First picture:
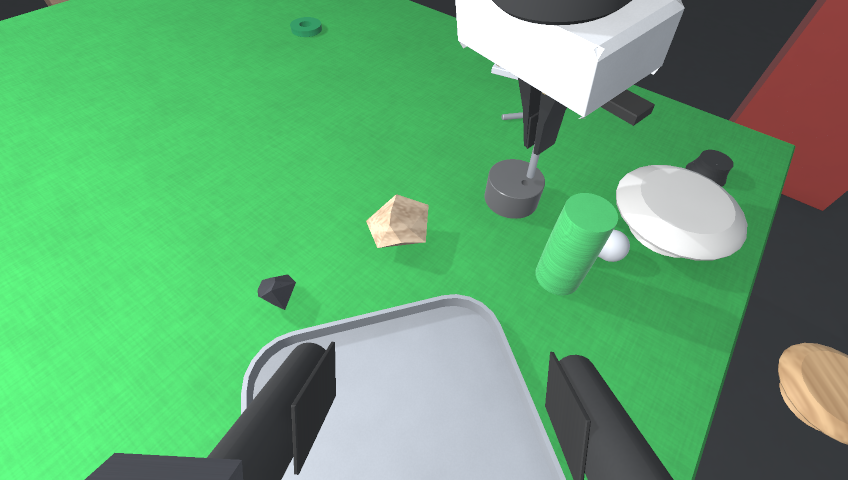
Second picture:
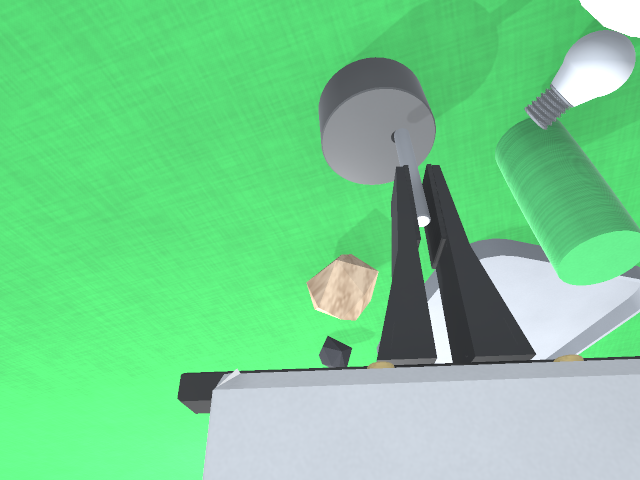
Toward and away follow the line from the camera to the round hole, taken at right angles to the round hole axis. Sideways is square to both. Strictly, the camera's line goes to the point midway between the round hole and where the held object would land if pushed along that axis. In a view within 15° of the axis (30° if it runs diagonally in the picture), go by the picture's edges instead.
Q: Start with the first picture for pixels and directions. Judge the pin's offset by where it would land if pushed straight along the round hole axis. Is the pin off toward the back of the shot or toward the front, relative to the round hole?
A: Toward the back

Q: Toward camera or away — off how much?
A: 3.3 mm away from the camera.

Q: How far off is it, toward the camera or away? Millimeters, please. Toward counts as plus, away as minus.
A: -3.3 mm

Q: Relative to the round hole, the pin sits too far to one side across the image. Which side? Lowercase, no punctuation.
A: right

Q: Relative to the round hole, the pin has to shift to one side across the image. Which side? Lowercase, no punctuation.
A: left

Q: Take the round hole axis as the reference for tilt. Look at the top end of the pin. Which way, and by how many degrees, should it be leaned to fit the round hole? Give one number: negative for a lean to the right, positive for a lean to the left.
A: -2°

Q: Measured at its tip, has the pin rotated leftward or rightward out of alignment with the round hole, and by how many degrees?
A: Rightward, 2°
